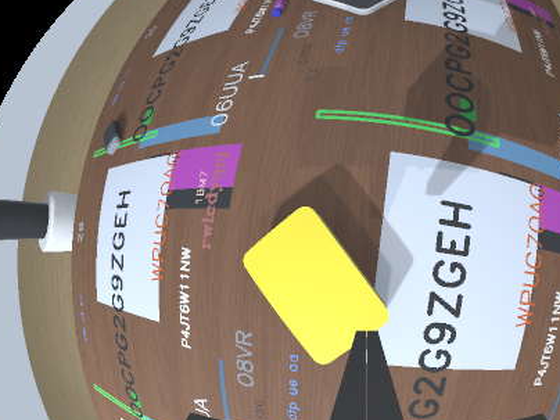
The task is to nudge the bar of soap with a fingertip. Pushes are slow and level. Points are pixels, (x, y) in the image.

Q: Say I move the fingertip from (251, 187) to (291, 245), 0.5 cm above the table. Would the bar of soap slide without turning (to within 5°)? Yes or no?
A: Yes
